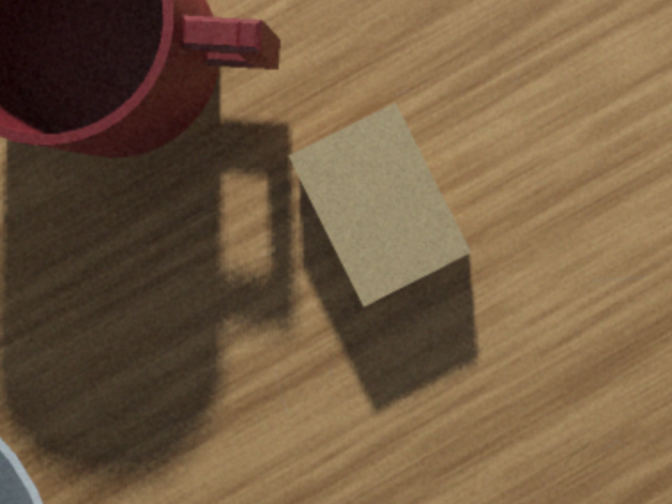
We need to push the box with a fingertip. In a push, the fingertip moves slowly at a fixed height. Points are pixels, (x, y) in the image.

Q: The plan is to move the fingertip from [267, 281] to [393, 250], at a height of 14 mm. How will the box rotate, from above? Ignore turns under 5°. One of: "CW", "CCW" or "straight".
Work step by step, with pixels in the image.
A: In the image, it goes mostly right.
The center of mass is at [381, 204].
The push's line passes below the center of mass.
Pushing right, below the center of mass, turns it counterclockwise.
Answer: CCW
